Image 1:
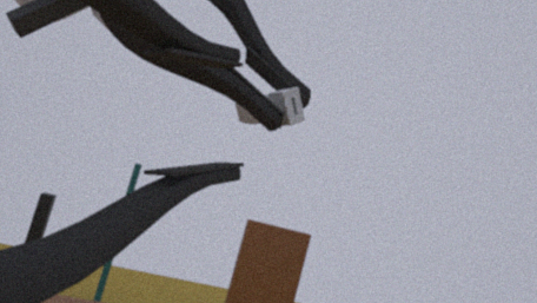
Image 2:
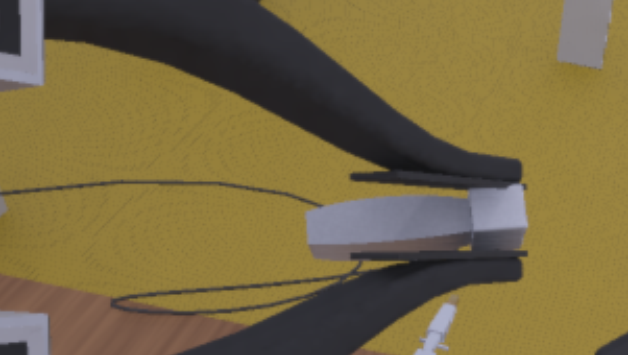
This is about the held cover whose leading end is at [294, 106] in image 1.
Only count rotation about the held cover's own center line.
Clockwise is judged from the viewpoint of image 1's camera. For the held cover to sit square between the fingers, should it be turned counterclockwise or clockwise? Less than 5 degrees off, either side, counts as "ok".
Counterclockwise
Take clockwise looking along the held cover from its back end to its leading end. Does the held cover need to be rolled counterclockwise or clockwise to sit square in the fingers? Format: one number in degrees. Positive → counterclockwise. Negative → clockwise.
-18.3
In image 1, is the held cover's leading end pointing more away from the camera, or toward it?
Toward
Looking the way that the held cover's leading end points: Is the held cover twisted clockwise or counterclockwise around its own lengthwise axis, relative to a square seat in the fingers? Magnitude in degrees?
Counterclockwise, 18.3 degrees
